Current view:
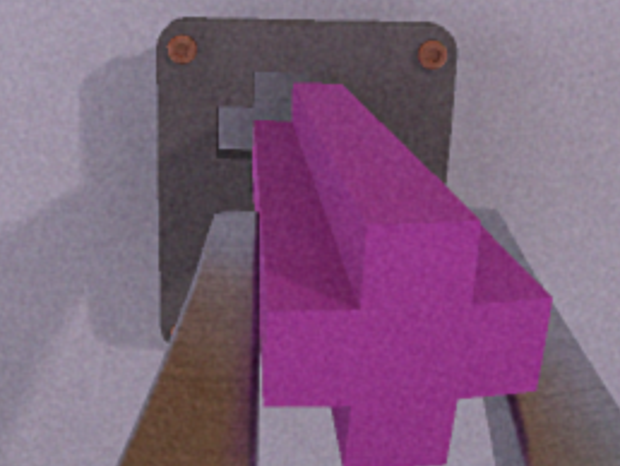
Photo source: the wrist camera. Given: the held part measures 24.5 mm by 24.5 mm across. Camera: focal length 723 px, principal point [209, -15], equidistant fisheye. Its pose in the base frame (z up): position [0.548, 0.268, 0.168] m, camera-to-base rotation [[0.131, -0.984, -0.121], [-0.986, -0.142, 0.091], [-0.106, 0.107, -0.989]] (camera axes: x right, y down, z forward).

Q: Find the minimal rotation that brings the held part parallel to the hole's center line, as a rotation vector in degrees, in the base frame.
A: [-3, -7, 0]
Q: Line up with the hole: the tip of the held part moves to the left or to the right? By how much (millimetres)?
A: Left, 7 mm
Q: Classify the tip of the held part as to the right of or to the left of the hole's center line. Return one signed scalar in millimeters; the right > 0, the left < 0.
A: 7
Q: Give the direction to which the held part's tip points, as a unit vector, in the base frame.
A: [-0.12, 0.04, -0.99]
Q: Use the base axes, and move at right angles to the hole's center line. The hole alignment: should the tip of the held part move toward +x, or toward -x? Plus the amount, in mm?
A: -x, 1 mm
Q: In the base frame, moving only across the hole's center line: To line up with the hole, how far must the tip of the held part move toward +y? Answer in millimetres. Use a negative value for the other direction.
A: 7
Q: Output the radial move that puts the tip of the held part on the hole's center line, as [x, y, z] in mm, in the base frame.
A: [-0.7, 6.9, 0.0]
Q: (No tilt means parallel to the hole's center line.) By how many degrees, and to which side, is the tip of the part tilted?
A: 4° to the left
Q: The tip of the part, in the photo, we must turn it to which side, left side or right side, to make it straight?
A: right
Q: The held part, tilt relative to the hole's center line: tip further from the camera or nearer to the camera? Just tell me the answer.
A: Further
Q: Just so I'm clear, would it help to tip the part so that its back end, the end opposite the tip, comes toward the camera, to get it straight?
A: No
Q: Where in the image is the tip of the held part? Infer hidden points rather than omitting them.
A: [314, 144]
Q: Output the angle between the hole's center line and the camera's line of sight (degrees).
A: 18°
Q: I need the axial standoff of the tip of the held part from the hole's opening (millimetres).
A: 5 mm
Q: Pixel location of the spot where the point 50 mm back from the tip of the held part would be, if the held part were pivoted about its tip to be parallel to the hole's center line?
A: [326, 263]
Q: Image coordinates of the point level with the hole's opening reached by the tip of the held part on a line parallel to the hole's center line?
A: [314, 136]
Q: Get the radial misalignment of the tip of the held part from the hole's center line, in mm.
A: 7 mm
